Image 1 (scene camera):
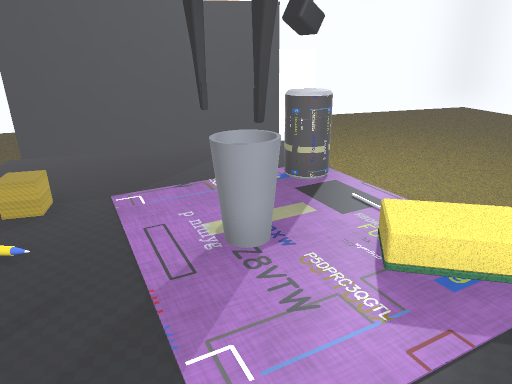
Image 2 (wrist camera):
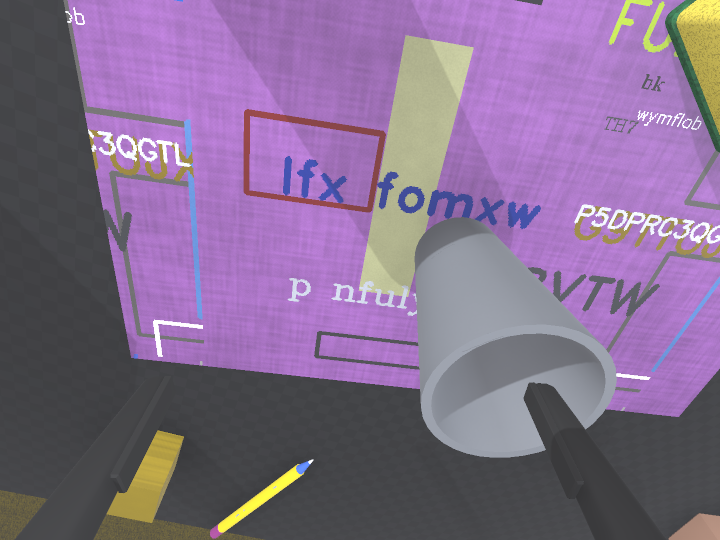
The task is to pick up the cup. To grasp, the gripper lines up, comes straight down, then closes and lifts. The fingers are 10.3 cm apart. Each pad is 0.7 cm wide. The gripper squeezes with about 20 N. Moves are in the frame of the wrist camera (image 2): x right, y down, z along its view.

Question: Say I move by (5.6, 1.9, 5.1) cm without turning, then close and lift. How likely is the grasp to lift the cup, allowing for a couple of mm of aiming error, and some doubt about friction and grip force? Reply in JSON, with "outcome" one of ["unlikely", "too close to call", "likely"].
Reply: {"outcome": "too close to call"}

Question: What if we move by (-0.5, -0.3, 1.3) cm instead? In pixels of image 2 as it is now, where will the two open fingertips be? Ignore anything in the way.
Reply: (178, 362) and (495, 368)

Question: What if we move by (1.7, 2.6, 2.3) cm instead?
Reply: (252, 437) and (545, 442)

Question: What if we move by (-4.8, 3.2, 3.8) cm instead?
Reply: (95, 438) and (363, 442)

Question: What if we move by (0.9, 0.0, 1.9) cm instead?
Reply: (228, 366) and (530, 371)

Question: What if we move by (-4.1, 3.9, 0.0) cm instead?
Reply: (35, 517) and (388, 521)

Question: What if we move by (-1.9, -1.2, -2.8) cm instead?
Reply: (30, 362) and (490, 371)

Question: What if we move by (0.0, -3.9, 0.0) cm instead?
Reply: (174, 248) and (525, 256)
